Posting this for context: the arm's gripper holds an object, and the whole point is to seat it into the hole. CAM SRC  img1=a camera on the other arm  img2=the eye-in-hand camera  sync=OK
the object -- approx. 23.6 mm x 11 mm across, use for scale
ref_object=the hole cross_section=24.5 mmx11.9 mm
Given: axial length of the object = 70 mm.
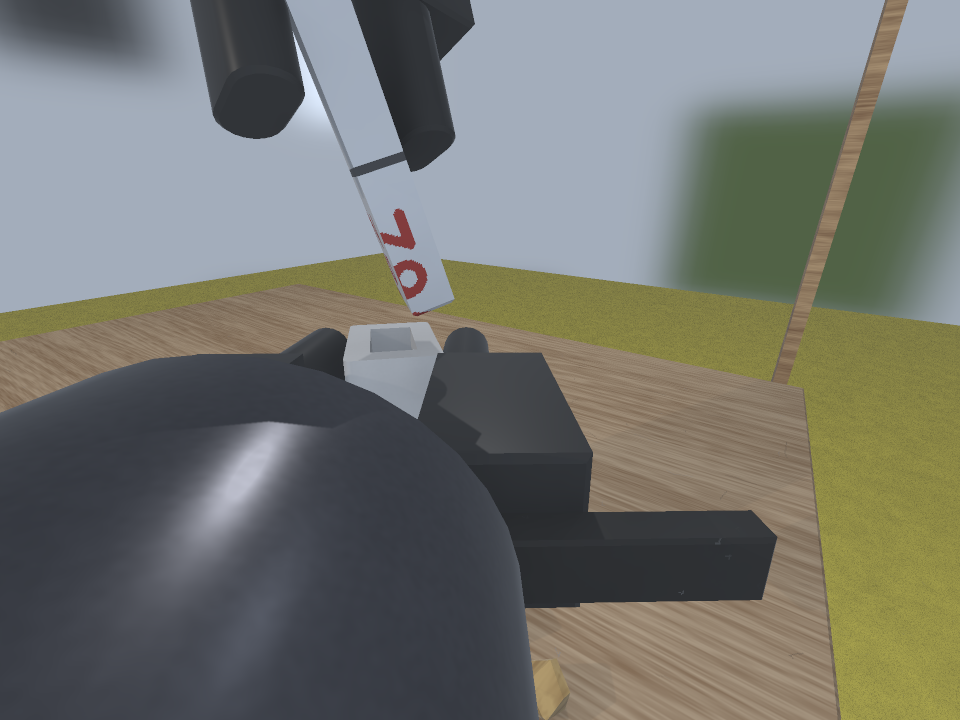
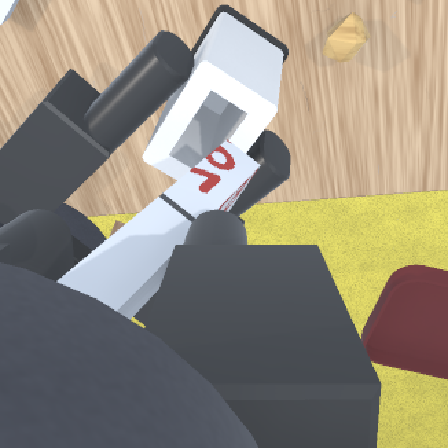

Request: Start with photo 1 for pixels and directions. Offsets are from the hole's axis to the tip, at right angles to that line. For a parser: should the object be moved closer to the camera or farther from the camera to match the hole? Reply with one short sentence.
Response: It should be moved farther from the camera.

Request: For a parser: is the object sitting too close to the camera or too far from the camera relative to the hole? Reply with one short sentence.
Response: It is too close to the camera.

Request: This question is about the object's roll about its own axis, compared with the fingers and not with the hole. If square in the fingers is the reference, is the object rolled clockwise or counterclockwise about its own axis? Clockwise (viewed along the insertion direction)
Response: clockwise

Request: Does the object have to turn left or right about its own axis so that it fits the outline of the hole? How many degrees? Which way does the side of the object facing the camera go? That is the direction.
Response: left, 3.8 degrees

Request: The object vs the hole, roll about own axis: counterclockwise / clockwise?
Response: counterclockwise

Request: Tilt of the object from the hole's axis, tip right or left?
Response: right

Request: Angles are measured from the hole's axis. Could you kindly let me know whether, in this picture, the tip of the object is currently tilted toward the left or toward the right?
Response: The tip is tilted toward the right.

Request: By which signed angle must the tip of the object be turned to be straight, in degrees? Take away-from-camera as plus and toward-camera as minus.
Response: -7.0°
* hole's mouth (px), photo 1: (392, 338)
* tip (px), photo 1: (426, 298)
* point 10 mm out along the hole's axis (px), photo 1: (389, 303)
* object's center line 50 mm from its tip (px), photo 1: (346, 90)
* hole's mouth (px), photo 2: (207, 134)
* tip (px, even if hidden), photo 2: (225, 181)
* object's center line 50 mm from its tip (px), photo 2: (122, 280)
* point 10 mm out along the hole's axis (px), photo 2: (201, 152)
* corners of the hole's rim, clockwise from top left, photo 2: (211, 89), (248, 113), (203, 175), (168, 154)
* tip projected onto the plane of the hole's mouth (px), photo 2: (230, 160)
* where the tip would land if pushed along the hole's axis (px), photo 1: (427, 339)

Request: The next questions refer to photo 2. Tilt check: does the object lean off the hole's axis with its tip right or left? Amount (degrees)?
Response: right, 19.5 degrees

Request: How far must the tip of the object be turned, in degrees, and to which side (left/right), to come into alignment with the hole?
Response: 19.5 degrees, left
